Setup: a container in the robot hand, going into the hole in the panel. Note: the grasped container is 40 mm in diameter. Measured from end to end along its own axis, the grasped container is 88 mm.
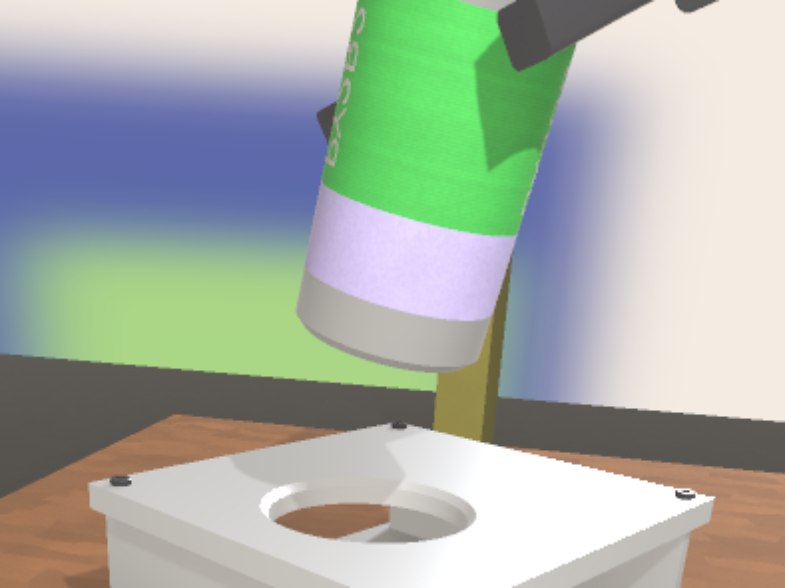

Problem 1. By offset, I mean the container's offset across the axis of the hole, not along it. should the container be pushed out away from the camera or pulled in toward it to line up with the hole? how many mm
pushed out away from the camera, 4.6 mm
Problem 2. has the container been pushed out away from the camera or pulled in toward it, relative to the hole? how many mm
pulled in toward the camera, 4.6 mm
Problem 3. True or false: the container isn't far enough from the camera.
True
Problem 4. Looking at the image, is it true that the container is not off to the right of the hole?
No
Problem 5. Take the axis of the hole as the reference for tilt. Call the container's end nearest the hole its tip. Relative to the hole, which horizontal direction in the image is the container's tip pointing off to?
Left
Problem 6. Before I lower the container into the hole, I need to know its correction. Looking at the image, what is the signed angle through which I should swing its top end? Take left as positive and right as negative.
11.0°
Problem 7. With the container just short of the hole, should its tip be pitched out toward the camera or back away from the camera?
Out toward the camera
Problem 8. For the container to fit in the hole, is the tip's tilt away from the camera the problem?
Yes
